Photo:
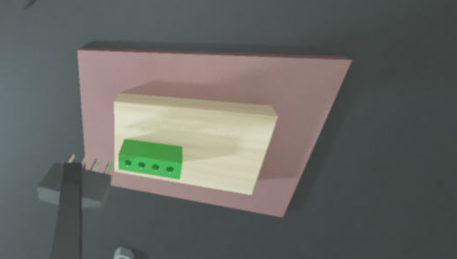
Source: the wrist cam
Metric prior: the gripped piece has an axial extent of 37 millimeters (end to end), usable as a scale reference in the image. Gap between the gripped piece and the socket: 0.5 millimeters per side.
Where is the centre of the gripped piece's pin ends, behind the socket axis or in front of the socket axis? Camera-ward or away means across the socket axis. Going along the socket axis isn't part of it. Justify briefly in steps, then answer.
Leading end at (90, 159), socket at (148, 166)
Gap along the axis ≈ 2.8 mm
Pushed straight in, it lands at (92, 156)
Its miss has a component of 10.0 px away from the viewer
Scale that way ≈ 1.29 px/mm
Offset = 10.0 / 1.29 = 7.8 mm
Final answer: Behind
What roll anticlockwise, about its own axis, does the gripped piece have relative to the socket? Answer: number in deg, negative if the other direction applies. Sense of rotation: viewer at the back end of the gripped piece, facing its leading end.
-3
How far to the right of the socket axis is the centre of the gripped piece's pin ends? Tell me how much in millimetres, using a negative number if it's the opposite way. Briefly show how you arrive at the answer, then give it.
Leading end at (90, 159), socket at (148, 166)
Gap along the axis ≈ 2.8 mm
Pushed straight in, it lands at (92, 156)
Its miss has a component of 56.5 px to the left
Scale that way ≈ 1.69 px/mm
Offset = 56.5 / 1.69 = 33.4 mm
Final answer: -33.4
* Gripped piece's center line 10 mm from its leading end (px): (85, 169)
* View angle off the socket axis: 40°
